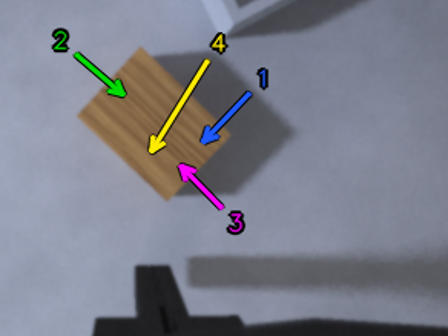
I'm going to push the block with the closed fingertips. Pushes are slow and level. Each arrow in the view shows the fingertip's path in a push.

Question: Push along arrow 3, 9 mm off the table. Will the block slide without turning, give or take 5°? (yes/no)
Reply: yes
